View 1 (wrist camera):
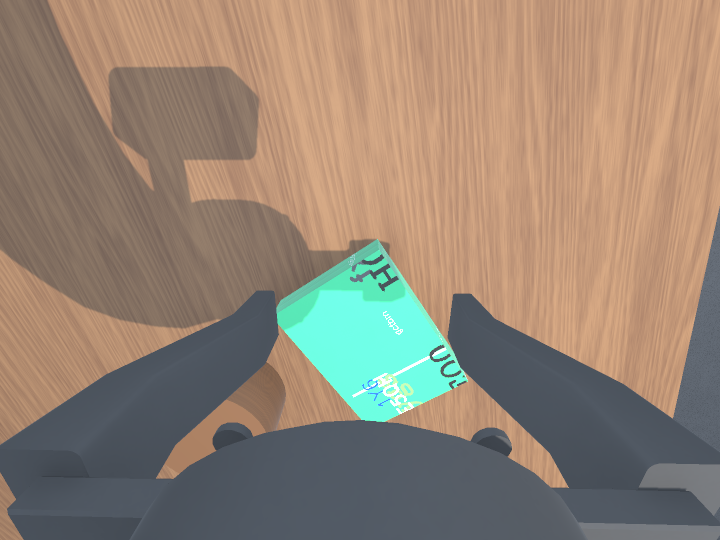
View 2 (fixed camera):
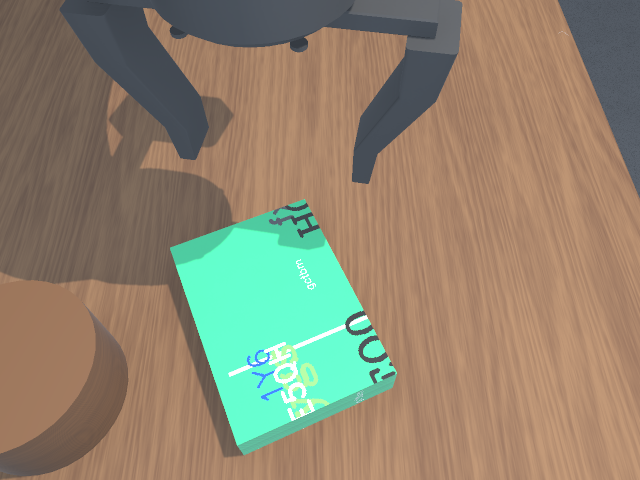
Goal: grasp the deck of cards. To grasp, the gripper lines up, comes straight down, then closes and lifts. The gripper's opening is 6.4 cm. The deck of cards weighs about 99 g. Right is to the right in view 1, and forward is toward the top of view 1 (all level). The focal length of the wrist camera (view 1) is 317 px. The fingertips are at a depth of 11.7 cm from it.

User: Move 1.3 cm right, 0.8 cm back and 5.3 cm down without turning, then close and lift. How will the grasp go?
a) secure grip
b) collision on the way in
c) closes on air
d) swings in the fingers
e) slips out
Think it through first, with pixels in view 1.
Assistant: Open fingertips: (327, 278) and (447, 279)
Their height above the table: 1.1 cm
Way in: a finger hits the deck of cards at (313, 299).
Answer: b

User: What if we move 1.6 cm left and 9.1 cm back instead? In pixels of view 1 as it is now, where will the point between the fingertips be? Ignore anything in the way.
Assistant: (329, 483)

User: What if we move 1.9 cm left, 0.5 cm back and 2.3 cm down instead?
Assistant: (320, 299)

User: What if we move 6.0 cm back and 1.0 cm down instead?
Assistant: (362, 416)

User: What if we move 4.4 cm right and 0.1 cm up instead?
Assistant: (483, 317)

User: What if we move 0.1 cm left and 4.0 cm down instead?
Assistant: (361, 274)

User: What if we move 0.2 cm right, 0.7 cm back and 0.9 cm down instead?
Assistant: (369, 318)
